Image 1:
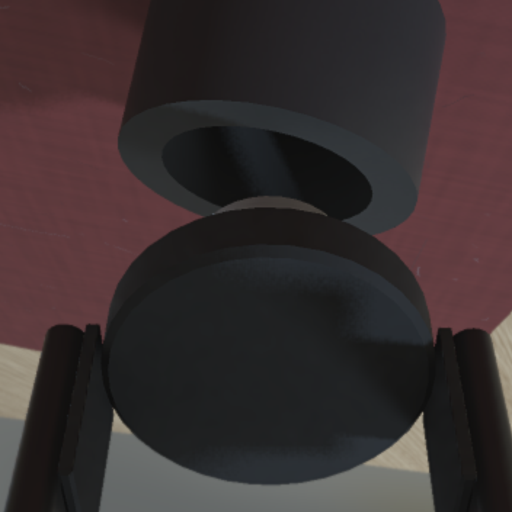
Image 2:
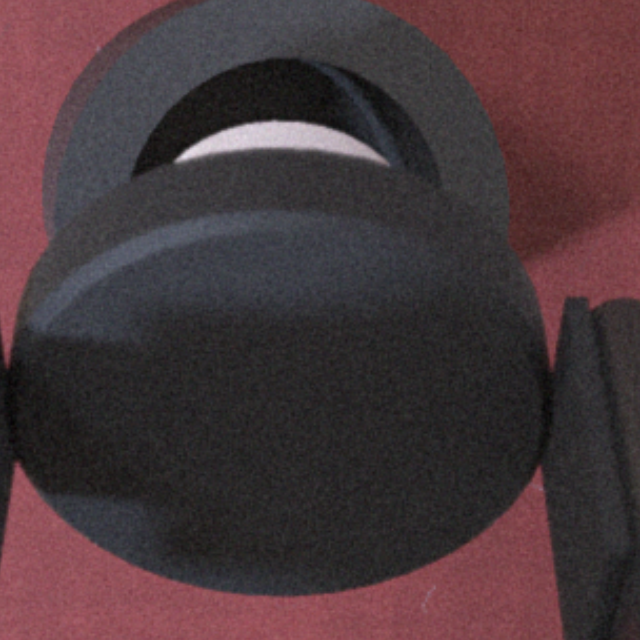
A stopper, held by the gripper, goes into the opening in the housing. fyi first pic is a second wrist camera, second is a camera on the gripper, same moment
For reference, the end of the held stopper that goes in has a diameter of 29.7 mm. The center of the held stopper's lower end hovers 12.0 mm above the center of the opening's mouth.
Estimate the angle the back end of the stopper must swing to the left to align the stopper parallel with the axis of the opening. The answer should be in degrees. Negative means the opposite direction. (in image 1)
6
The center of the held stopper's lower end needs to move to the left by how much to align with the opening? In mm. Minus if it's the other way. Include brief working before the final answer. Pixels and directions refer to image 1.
Leading end at [269, 264], opening at [266, 179]
Gap along the axis ≈ 12.0 mm
Pushed straight in, it lands at [285, 185]
Its miss has a component of 19.7 px to the right
Scale that way ≈ 7.05 px/mm
Offset = 19.7 / 7.05 = 2.8 mm
Answer: 2.8
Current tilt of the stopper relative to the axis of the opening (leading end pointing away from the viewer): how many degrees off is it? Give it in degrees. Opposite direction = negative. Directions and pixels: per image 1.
33
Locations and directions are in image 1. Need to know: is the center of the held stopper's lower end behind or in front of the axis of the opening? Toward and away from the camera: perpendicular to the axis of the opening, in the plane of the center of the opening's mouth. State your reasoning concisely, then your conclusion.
Image 1: leading end at [269, 264], opening at [266, 179]
Image 2: leading end at [281, 232], opening at [287, 225]
Let g be the gap along the axis, d the offset away from image 1's camera, and s the offset to the right in image 1
s ≈ 2.8 mm
In image 1 it looks 11.3 mm out along the axis: 0.92 g + 0.4 d = 11.3
In image 2 it looks 0.8 mm across the axis (down is positive): -0.87 d + 0.49 s = 0.8
Solving: g = 12.0 mm, d = 0.7 mm
Answer: Behind
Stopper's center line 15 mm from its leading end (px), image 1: [269, 336]
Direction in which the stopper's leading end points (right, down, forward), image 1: [0.00, -0.73, 0.68]
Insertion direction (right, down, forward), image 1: [0.19, -0.97, 0.18]
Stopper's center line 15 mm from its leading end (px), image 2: [279, 354]
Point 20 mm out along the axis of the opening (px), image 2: [331, 255]
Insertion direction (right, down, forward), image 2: [-0.18, -0.25, 0.95]
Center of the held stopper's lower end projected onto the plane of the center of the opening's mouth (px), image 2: [257, 215]
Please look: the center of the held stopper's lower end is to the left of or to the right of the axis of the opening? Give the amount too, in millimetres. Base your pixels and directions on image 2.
2.7 mm left
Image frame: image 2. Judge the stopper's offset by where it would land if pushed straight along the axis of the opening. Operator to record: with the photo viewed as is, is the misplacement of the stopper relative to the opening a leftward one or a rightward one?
Leftward
